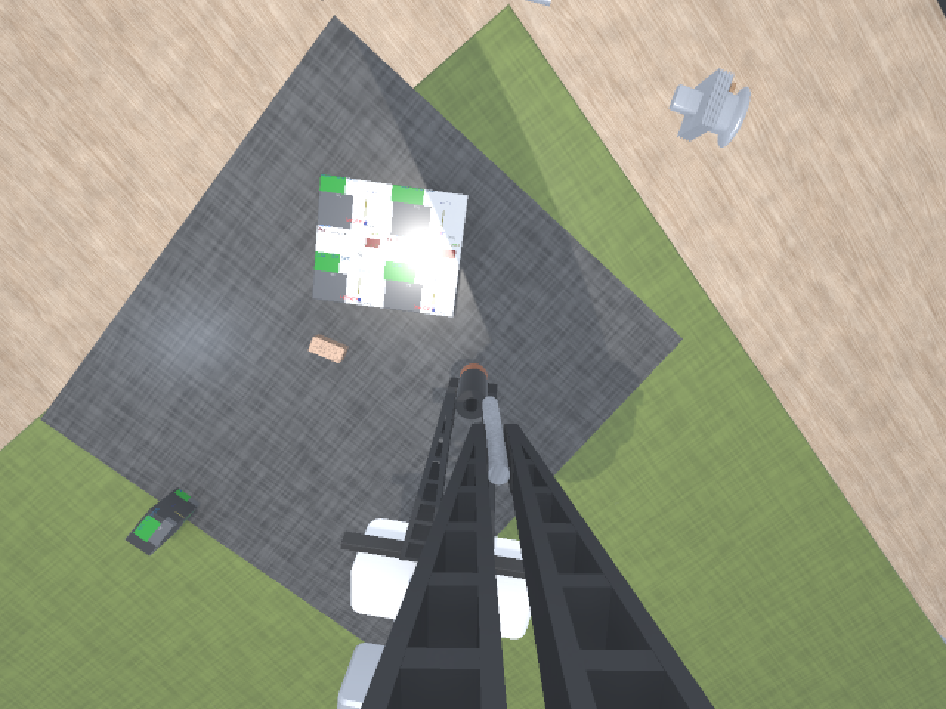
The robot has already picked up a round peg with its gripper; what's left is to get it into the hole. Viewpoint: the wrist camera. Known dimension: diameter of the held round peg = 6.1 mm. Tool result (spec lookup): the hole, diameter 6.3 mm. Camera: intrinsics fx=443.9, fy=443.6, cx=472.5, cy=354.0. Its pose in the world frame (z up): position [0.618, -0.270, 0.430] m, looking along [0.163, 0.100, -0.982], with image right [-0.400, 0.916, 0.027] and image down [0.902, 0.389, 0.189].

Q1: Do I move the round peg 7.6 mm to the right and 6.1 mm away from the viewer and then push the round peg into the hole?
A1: Not yet. That move goes the wrong way. Swing the round peg's rear end 5° away from the viewer, pivoting on its tip. Shift the round peg 7.6 mm to the left and 6.1 mm away from the viewer. Then push it straight in.

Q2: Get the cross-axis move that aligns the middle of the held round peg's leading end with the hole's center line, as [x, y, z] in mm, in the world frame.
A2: [8.5, -4.7, -1.2]

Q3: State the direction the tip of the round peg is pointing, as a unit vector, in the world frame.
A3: [-0.05, 0.00, -1.00]

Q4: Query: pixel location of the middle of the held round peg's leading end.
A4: (490, 403)

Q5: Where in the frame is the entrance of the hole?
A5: (471, 405)

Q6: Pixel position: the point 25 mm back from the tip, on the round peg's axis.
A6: (493, 428)

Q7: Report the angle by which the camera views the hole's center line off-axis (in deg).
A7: 25

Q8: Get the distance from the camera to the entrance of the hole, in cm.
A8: 19.1 cm

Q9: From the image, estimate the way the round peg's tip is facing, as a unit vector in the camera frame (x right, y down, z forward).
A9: [0.00, -0.23, 0.97]

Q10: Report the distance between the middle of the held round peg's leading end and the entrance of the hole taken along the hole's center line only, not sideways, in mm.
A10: 11.0

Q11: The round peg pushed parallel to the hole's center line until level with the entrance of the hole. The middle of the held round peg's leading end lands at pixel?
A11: (489, 392)
